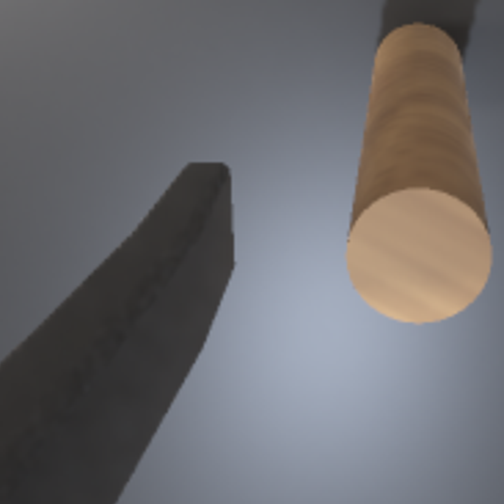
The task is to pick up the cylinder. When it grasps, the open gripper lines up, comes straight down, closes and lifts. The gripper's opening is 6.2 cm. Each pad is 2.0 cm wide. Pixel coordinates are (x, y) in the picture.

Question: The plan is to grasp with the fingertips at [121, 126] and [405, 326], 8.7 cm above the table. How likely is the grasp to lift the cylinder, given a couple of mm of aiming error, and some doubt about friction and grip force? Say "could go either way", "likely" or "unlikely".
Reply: unlikely
